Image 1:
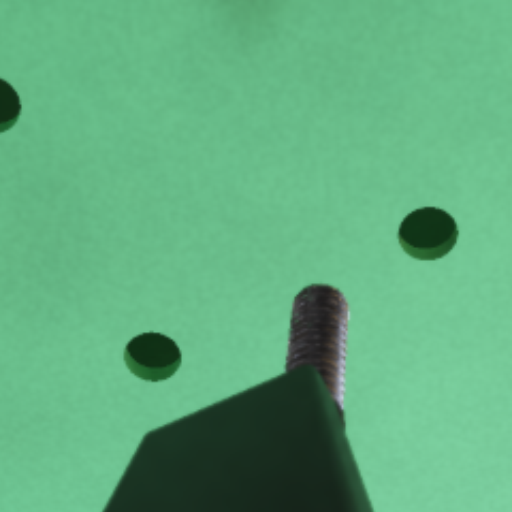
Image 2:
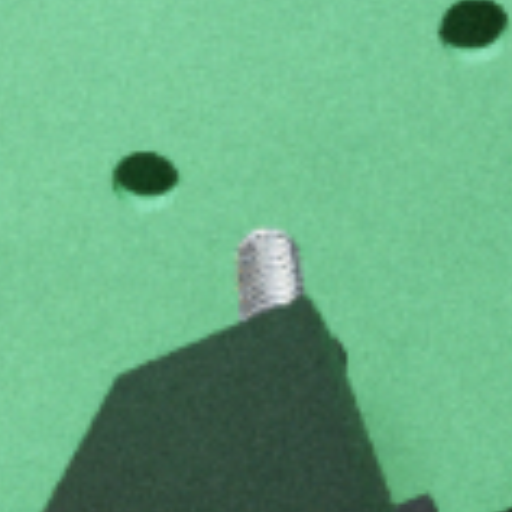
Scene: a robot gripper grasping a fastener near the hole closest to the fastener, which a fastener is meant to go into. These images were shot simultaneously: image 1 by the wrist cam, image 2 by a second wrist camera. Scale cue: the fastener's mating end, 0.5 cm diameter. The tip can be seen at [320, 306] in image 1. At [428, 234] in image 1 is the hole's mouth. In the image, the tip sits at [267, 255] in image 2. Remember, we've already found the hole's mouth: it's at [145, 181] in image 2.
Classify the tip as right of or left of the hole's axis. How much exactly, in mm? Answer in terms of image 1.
10.1 mm left
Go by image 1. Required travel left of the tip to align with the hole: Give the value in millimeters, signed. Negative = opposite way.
-10.1
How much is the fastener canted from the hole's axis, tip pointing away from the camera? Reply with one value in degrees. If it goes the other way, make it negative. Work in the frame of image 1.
-2
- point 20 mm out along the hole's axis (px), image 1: [445, 344]
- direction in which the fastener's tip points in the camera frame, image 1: [0.06, -0.52, 0.85]
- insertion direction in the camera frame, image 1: [0.00, -0.50, 0.87]
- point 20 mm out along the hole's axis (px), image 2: [126, 311]
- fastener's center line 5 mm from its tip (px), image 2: [270, 287]
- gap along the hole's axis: 12.8 mm
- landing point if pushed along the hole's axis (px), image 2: [269, 176]
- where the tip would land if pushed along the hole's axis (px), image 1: [319, 238]
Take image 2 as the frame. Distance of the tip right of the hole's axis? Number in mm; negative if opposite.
10.0
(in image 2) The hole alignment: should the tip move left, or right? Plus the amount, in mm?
10.0 mm left
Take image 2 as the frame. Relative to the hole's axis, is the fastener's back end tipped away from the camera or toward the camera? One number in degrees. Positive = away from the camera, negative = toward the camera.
-2
